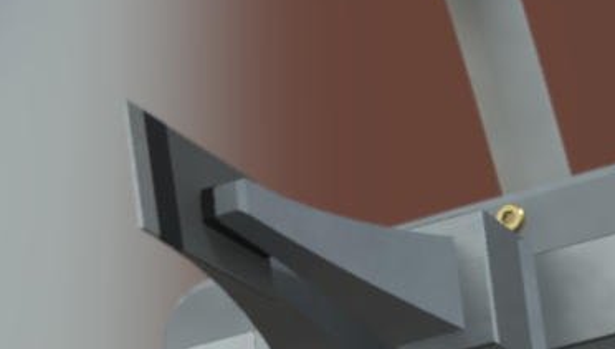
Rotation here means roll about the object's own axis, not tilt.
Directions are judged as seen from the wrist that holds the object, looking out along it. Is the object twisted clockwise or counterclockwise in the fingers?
clockwise

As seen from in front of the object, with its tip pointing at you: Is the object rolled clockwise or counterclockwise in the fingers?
counterclockwise
